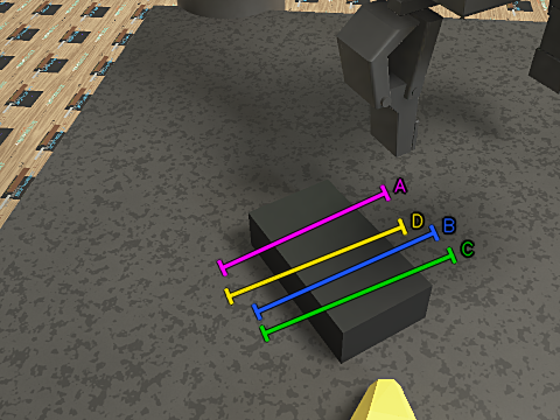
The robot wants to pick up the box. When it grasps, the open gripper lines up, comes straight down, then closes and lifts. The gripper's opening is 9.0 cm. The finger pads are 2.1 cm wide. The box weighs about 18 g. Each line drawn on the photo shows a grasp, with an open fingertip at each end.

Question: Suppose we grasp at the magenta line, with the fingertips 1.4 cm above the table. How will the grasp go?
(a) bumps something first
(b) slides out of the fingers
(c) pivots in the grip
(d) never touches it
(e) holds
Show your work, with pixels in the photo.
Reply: Open fingertips: (222, 268) and (385, 193)
Way in: clear.
The fingers overlap it by 0.8 cm from their tips.
Width at the pads: 4.3 cm
Once gripped, the pads press on it head-on.
Weight: about 18 g
Center of mass: (333, 263), 2.2 cm horizontally from the middle of where it's gripped
The pads can hold that.
Answer: e
